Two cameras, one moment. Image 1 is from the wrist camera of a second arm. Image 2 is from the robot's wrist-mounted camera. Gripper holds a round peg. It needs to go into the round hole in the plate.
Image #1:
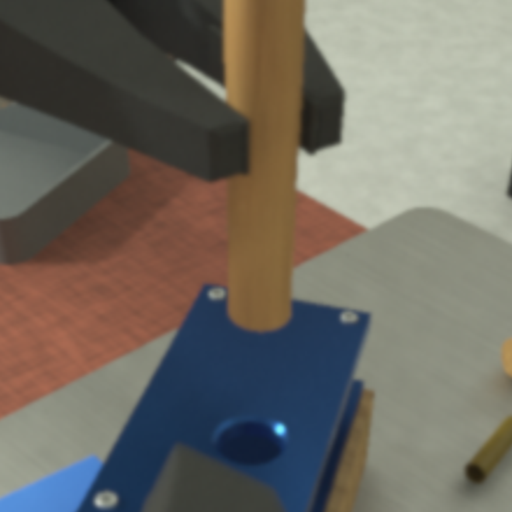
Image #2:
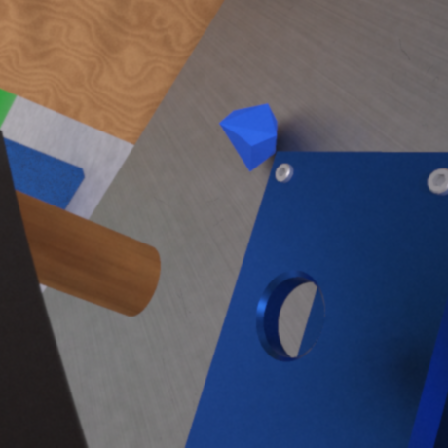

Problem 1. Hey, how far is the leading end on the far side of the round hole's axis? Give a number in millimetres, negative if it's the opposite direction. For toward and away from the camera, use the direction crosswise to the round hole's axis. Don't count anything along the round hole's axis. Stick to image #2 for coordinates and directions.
2
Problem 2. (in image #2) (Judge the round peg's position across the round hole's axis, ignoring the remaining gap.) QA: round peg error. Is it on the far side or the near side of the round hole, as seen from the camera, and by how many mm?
Far side, 2 mm
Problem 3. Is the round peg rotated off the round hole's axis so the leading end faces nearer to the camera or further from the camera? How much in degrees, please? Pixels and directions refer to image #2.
1° nearer
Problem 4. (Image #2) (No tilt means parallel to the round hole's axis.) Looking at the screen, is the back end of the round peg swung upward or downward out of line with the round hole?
upward
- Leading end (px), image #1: [259, 311]
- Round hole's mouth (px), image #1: [250, 439]
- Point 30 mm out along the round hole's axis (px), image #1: [249, 333]
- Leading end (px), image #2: [139, 280]
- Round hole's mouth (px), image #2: [288, 314]
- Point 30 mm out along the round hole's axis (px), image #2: [165, 272]
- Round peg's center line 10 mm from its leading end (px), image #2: [92, 262]
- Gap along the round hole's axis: 34 mm
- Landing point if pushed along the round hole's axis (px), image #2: [278, 327]
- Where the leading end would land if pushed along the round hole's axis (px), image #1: [259, 432]
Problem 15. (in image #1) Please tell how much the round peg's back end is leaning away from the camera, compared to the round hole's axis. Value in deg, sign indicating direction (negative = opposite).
-3
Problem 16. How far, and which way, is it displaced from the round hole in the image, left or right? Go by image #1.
2 mm right
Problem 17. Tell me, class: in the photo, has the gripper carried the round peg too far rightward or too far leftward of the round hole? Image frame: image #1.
It has carried it too far rightward.
